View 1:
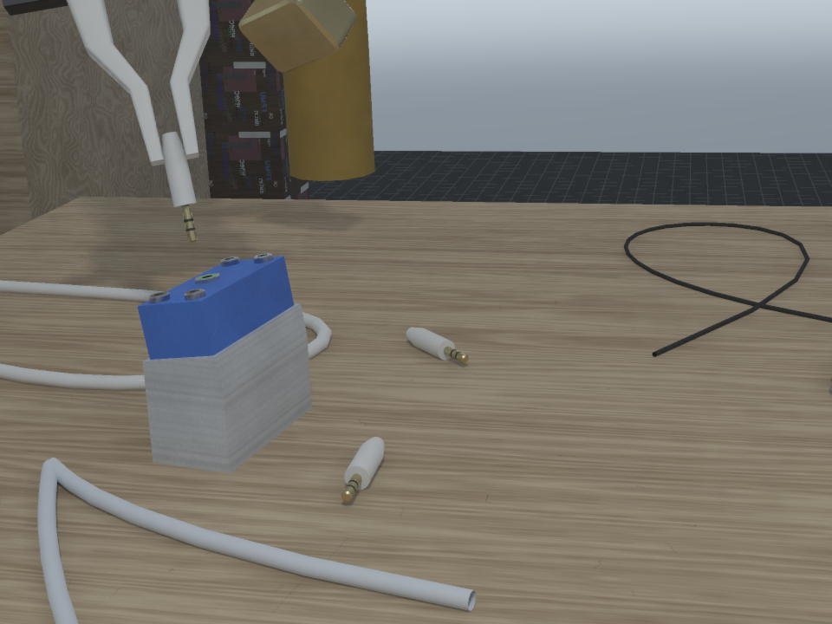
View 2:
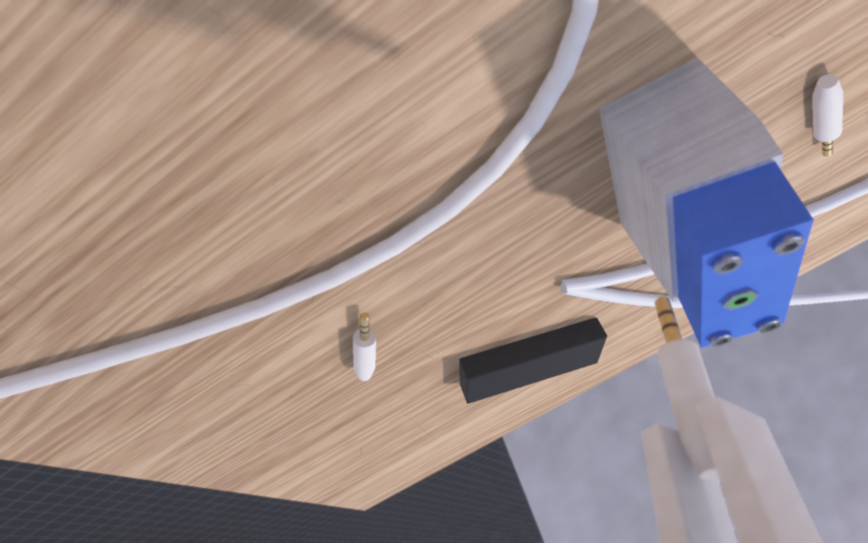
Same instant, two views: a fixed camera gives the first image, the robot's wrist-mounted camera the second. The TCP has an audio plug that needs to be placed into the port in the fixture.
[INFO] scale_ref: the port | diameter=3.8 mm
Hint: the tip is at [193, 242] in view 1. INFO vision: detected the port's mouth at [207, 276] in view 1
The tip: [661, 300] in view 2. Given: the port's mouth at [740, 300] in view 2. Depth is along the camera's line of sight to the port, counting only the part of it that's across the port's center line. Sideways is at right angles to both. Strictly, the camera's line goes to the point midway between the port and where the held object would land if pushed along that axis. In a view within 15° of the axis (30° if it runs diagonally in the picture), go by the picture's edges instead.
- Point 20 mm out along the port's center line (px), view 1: [194, 220]
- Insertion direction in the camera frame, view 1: [0.18, 0.95, 0.24]
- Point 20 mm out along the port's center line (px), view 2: [775, 367]
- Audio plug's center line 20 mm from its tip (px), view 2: [684, 374]
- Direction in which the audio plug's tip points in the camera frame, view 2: [0.00, -0.75, 0.66]
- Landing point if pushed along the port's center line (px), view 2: [650, 275]
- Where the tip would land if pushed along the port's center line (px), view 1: [197, 260]

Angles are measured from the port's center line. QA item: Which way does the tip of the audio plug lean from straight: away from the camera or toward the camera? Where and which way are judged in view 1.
The tip leans 12° toward the camera.

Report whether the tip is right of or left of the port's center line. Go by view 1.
Left

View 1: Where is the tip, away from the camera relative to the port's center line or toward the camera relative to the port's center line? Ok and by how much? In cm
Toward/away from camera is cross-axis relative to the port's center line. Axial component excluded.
3.76 cm away

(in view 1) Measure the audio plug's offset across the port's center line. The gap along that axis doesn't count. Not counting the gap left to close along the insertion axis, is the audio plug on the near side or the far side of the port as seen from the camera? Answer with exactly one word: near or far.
far

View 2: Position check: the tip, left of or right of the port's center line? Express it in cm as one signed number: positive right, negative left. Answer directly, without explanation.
-1.66

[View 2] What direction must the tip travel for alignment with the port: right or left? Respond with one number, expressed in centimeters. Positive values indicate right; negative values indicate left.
1.66
